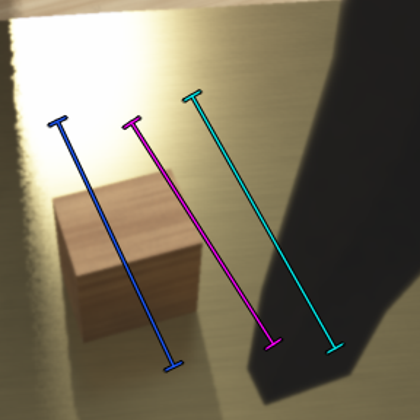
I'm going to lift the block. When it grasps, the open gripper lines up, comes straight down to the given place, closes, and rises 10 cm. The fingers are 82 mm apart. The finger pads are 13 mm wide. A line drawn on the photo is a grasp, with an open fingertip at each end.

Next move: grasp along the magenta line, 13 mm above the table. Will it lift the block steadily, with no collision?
No.
